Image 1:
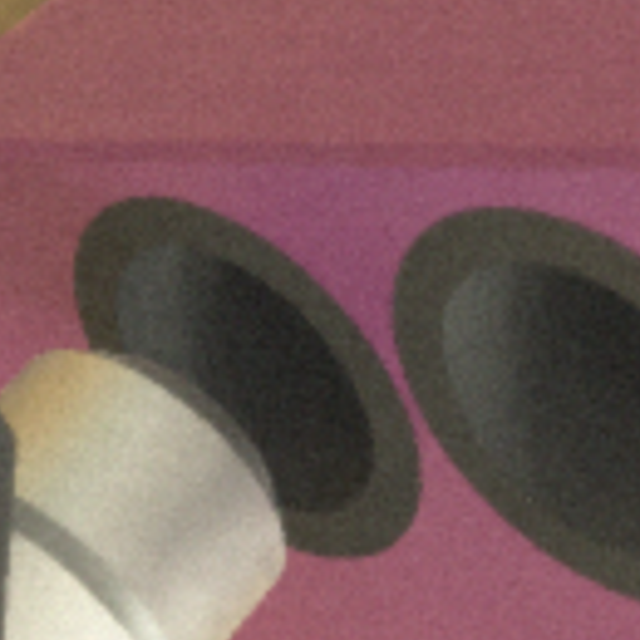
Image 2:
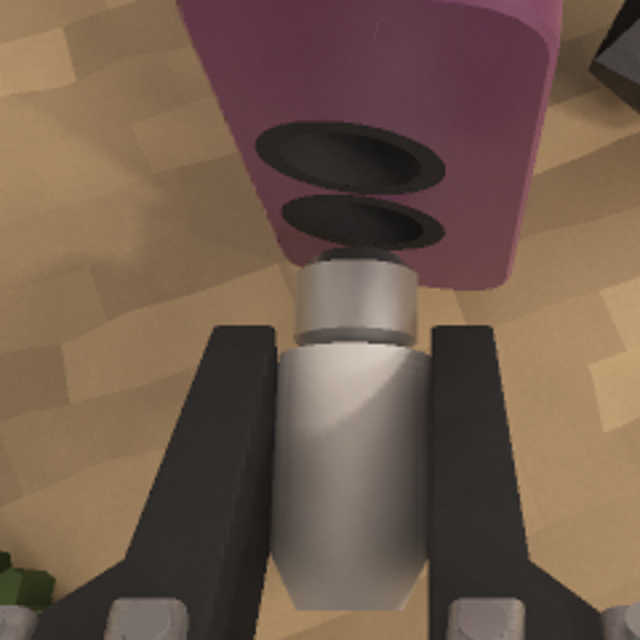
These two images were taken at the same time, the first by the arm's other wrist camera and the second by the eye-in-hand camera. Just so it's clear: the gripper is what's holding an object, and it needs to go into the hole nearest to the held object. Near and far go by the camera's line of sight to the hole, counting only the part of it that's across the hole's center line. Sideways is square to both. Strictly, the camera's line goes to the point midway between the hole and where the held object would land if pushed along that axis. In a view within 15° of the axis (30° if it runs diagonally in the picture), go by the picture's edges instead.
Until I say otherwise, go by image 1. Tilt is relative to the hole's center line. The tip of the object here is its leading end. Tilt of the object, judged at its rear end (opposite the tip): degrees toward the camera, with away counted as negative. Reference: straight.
-3.5°
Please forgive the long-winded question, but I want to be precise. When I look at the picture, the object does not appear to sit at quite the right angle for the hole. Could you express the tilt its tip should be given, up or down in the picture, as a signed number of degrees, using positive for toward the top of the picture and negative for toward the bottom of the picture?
-5.4°
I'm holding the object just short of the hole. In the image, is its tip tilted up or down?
Up
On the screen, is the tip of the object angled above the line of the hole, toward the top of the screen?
Yes
